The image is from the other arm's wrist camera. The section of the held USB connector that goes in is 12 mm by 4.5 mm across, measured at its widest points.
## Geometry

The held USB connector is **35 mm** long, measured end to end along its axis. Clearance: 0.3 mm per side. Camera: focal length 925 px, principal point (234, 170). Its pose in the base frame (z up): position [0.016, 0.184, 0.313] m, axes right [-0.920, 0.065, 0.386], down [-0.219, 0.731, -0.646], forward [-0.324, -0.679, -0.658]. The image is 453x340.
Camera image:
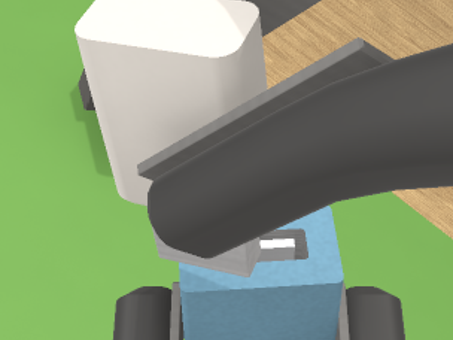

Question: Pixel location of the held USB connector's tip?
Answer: (210, 255)
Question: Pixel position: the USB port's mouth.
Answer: (258, 246)
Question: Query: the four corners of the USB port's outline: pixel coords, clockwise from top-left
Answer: (208, 233), (304, 228), (309, 259), (210, 265)
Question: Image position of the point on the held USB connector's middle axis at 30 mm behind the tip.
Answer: (173, 59)
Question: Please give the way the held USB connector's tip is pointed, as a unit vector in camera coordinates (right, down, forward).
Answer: [0.10, 0.72, 0.69]
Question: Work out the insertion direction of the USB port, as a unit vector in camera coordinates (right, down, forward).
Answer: [0.01, 0.68, 0.73]
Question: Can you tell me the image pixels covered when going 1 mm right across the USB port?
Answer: 7.8
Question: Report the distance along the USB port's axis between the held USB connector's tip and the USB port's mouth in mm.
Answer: 3 mm
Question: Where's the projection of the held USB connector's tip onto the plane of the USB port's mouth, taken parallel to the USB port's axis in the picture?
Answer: (210, 271)
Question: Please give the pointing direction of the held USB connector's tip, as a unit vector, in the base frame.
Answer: [-0.48, 0.06, -0.88]
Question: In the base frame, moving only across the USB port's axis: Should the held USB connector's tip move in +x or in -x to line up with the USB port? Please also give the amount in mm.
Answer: -x, 6 mm
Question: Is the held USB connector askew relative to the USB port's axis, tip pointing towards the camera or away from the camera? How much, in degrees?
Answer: Towards, 3 degrees
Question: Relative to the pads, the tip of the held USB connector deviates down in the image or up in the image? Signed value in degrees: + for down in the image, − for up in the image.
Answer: 18
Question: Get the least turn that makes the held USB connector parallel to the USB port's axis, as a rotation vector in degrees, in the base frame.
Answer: [-3, -5, 1]
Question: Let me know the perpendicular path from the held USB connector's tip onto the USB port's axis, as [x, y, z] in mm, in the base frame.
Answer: [-5.8, -3.6, 2.5]
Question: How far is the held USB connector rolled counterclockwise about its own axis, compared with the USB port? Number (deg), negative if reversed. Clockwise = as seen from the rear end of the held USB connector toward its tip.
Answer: -24
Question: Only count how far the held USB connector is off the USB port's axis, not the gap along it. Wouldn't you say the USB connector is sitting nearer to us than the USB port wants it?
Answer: Yes
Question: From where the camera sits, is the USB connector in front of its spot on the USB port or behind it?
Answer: in front
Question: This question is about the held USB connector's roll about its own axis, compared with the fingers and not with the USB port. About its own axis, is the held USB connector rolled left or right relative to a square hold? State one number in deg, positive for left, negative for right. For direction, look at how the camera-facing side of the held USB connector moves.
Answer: 23
